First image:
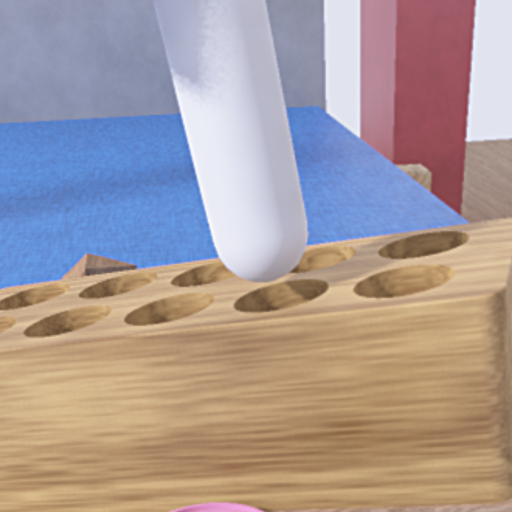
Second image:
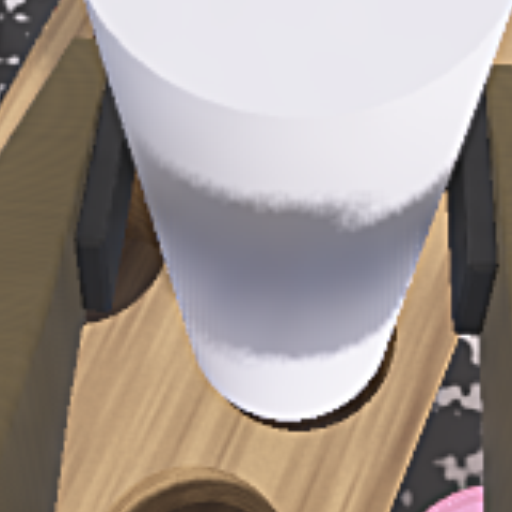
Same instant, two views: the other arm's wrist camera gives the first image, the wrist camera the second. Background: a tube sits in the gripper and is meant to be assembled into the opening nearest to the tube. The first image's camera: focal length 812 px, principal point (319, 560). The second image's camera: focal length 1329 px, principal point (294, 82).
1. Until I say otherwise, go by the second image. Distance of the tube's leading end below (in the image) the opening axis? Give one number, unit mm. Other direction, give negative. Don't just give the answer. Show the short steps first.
Tip at (288, 336), opening at (298, 330)
Gap along the axis ≈ 4.9 mm
Pushed straight in, it lands at (287, 343)
Its miss has a component of 13.0 px down in the image
Scale that way ≈ 6.53 px/mm
Offset = 13.0 / 6.53 = 2.0 mm
Final answer: 2.0

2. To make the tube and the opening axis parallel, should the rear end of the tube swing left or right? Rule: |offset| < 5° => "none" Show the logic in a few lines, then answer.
Tip at (288, 336)
50 mm back along its center line: (290, 247)
If it were straight, that would be at (294, 247)
The difference has a component of 3.3 px left
At about 8.69 px/mm, that's 3.3 / 8.69 = 0.4 mm
Its rear end leans asin(0.4 / 50) = 0° that way
Final answer: none

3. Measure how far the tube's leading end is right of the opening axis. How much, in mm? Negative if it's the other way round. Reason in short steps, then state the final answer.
Tip at (288, 336), opening at (298, 330)
Gap along the axis ≈ 4.9 mm
Pushed straight in, it lands at (287, 343)
Its miss has a component of 10.7 px left
Scale that way ≈ 6.51 px/mm
Offset = 10.7 / 6.51 = 1.6 mm
Final answer: -1.6
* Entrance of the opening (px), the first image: (281, 295)
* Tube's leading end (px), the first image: (270, 279)
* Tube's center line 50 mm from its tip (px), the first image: (230, 94)
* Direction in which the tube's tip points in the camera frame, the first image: [0.19, 0.82, 0.54]
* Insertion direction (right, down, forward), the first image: [0.19, 0.82, 0.55]
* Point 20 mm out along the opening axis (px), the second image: (301, 300)
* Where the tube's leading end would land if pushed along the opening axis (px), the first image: (274, 295)

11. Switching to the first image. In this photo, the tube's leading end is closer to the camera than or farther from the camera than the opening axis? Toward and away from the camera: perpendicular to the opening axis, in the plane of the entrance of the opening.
Farther

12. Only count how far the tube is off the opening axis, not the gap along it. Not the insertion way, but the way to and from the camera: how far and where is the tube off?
1.5 mm too far from the camera
